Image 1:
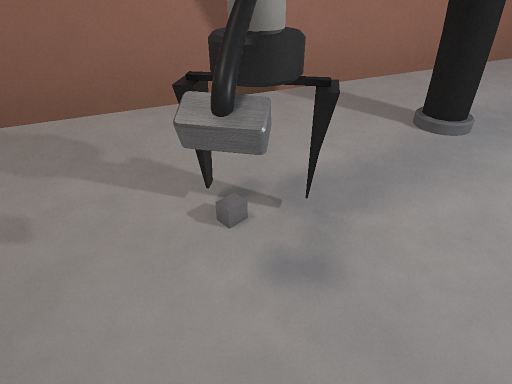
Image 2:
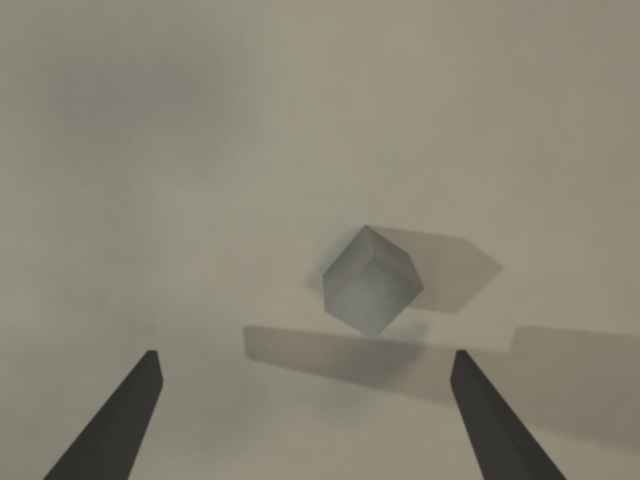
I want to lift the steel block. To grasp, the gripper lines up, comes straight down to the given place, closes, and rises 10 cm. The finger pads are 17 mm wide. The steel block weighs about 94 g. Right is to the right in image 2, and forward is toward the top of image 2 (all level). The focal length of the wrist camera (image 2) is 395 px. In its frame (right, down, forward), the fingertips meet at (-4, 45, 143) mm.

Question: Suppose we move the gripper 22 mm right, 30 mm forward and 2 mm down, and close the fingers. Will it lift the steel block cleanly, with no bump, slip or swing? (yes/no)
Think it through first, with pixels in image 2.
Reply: Open fingertips: (213, 291) and (531, 292)
Their height above the table: 18 mm
Way in: clear.
The fingers overlap it by 5 mm from their tips.
Width at the pads: 30 mm
Once gripped, the pads press on it head-on.
Weight: about 94 g
Center of mass: (369, 280), 0 mm horizontally from the middle of where it's gripped
The pads can hold that.
Answer: yes
